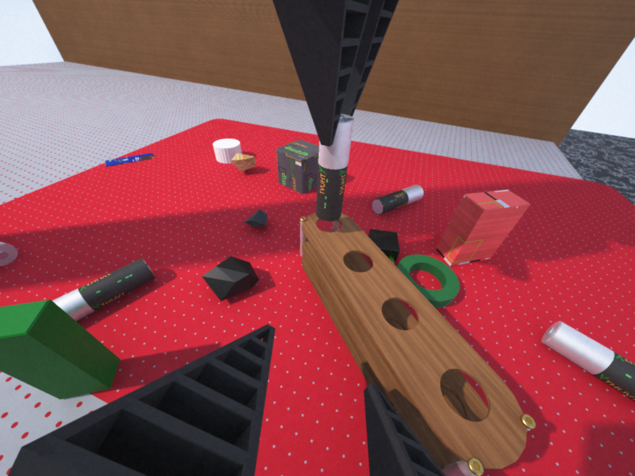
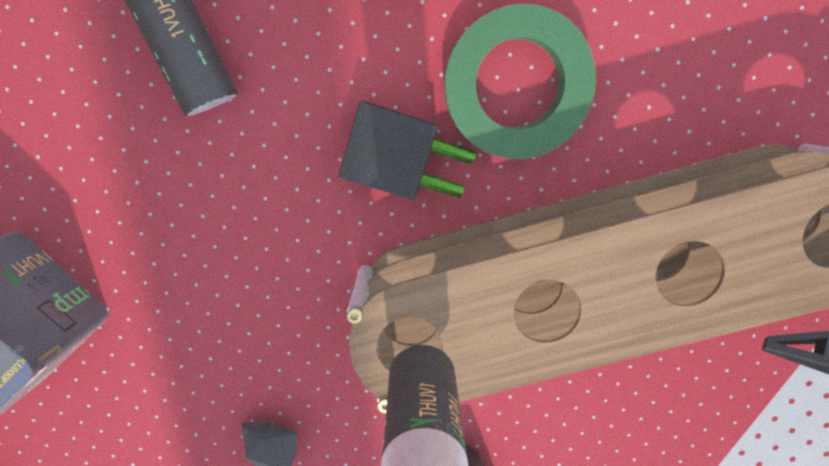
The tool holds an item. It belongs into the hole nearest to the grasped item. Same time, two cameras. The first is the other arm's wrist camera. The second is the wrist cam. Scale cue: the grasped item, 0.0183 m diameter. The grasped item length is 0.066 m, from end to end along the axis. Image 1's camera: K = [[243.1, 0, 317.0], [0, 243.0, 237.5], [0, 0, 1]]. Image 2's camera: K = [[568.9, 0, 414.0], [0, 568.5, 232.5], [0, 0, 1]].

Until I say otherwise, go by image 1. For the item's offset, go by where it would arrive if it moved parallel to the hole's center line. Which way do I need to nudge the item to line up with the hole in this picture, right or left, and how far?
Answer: Right, 1.0 mm
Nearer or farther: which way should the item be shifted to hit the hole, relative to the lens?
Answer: Farther
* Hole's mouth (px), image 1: (328, 224)
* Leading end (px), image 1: (328, 214)
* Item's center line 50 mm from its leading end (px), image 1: (334, 144)
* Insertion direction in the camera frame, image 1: [-0.05, 0.75, 0.66]
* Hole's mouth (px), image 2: (409, 347)
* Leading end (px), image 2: (422, 374)
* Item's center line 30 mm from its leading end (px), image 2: (423, 440)
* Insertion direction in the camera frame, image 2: [0.00, -0.26, 0.97]
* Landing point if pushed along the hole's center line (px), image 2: (421, 353)
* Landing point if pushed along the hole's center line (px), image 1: (327, 227)
